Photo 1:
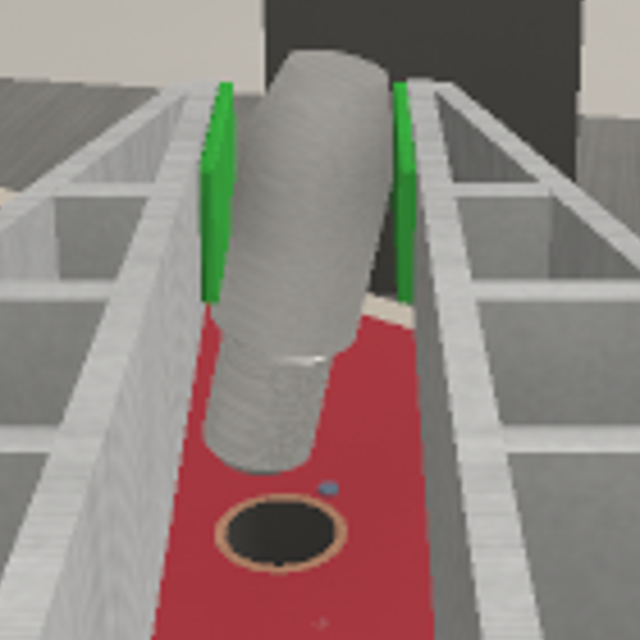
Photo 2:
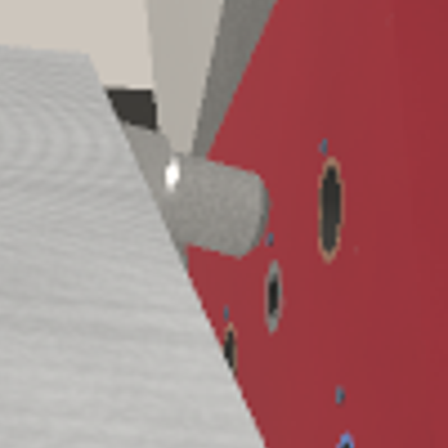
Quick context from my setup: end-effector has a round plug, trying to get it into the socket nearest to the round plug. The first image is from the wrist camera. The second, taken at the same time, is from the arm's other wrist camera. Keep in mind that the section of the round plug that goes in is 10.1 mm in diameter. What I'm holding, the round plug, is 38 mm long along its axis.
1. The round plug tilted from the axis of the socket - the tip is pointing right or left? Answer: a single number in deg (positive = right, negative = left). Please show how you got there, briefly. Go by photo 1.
Tip at (254, 453)
30 mm back along its center line: (318, 155)
If it were straight, that would be at (247, 149)
The difference has a component of 71.7 px right
At about 11.66 px/mm, that's 71.7 / 11.66 = 6.1 mm
Its back end leans asin(6.1 / 30) = 12° that way, so its tip points left
Answer: -12

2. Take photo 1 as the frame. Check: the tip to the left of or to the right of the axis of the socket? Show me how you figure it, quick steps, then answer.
Tip at (254, 453), socket at (281, 532)
Gap along the axis ≈ 8.4 mm
Pushed straight in, it lands at (255, 531)
Its miss has a component of 25.2 px left
Scale that way ≈ 10.71 px/mm
Offset = 25.2 / 10.71 = 2.4 mm
Answer: left
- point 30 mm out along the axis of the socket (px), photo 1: (276, 238)
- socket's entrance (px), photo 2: (329, 209)
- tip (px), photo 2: (258, 218)
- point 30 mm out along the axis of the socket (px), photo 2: (85, 186)
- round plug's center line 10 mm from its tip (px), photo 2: (182, 197)
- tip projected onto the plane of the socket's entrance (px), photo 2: (326, 224)
